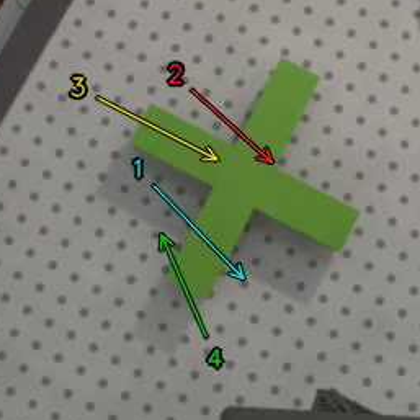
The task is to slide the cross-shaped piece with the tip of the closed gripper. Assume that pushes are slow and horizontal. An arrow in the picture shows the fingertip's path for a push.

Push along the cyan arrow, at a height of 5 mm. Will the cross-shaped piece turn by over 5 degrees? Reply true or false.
true
